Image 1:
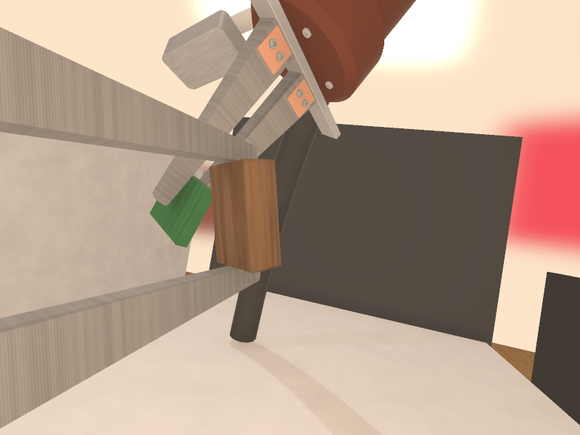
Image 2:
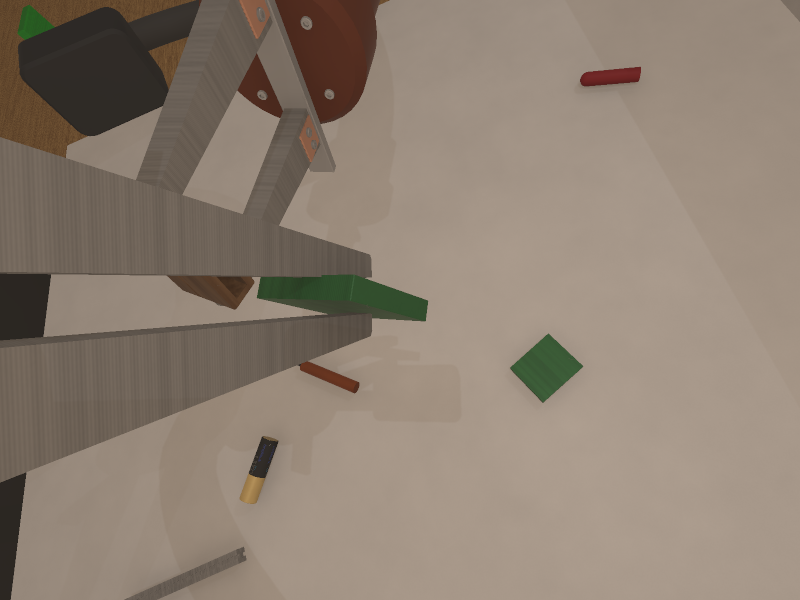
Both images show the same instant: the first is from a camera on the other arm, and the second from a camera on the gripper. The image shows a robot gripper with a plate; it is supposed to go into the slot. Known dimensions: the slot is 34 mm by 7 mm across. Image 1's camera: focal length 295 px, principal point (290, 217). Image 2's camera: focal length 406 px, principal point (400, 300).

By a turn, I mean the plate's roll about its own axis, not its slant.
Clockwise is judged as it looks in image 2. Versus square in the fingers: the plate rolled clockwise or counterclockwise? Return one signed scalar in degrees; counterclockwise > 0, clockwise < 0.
-13.0
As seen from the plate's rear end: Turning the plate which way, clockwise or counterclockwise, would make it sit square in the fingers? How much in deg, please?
Counterclockwise, 13.0°
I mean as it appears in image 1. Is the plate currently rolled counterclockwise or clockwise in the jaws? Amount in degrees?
Counterclockwise, 13.0°
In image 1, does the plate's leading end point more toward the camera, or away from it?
Toward
